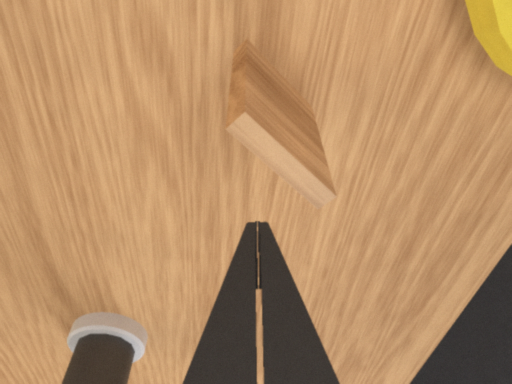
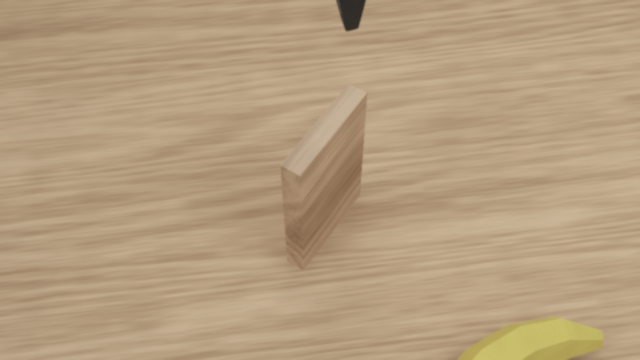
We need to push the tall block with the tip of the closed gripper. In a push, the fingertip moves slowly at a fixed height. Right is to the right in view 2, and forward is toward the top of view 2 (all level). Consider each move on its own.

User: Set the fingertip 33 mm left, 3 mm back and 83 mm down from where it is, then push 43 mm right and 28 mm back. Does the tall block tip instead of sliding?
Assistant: Yes.

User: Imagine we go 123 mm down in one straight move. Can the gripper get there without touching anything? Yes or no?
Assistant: No

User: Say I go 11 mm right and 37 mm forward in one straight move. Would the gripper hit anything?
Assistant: No

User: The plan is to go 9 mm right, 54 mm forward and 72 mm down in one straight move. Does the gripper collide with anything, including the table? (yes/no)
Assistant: no

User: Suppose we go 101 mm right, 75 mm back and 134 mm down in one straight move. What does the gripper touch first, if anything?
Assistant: Nothing
